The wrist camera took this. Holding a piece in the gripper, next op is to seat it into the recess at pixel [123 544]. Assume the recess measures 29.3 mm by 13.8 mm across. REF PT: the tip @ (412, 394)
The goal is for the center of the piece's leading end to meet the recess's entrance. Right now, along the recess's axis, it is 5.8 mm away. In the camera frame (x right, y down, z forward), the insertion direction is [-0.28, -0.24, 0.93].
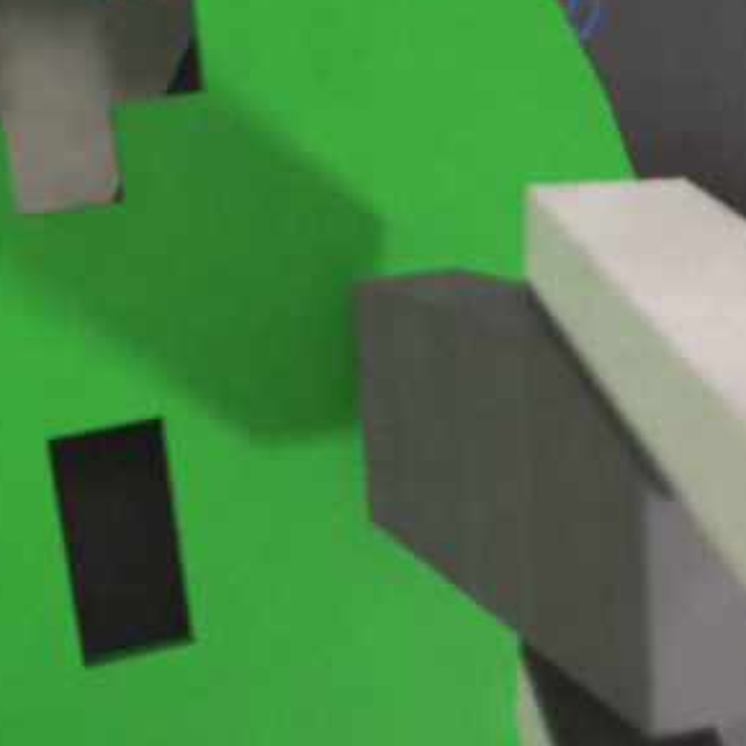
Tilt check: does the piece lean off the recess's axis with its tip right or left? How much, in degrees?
Right, 1°
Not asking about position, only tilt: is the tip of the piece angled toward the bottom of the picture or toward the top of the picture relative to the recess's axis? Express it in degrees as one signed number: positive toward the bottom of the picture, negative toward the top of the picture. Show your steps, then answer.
Tip at (412, 394)
50 mm back along its center line: (638, 502)
If it were straight, that would be at (644, 552)
The difference has a component of 50.2 px toward the top of the picture
At about 11.35 px/mm, that's 50.2 / 11.35 = 4.4 mm
Its back end leans asin(4.4 / 50) = 5° that way, so its tip points toward the bottom of the picture
So: 5
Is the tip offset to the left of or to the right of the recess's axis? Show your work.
Tip at (412, 394), recess at (123, 544)
Gap along the axis ≈ 5.8 mm
Pushed straight in, it lands at (393, 381)
Its miss has a component of 271.1 px right
Scale that way ≈ 8.08 px/mm
Offset = 271.1 / 8.08 = 33.6 mm
So: Right
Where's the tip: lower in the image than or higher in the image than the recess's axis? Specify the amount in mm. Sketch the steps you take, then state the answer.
Tip at (412, 394), recess at (123, 544)
Gap along the axis ≈ 5.8 mm
Pushed straight in, it lands at (393, 381)
Its miss has a component of 137.4 px toward the top of the picture
Scale that way ≈ 7.98 px/mm
Offset = 137.4 / 7.98 = 17.2 mm
So: Higher, 17.2 mm
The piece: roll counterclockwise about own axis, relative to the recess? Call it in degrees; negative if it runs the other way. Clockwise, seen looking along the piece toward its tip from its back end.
-3
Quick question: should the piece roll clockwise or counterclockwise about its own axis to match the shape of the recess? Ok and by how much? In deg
Counterclockwise, 3°
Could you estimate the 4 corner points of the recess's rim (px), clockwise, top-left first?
(45, 438), (163, 415), (195, 642), (83, 669)
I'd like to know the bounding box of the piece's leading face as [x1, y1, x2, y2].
[350, 267, 470, 520]
